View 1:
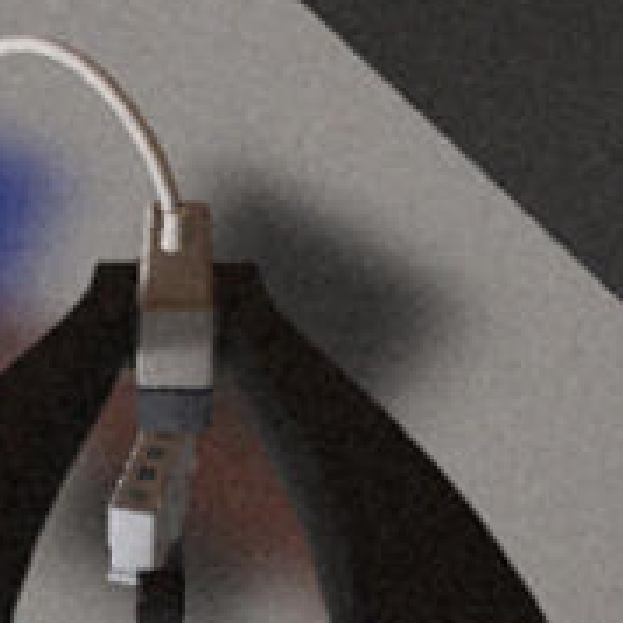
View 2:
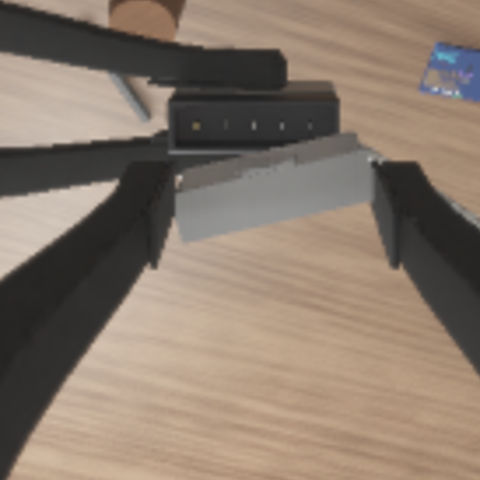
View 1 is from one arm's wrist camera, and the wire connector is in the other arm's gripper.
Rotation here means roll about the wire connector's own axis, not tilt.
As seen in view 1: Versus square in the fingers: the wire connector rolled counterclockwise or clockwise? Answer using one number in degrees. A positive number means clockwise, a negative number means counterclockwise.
13.4
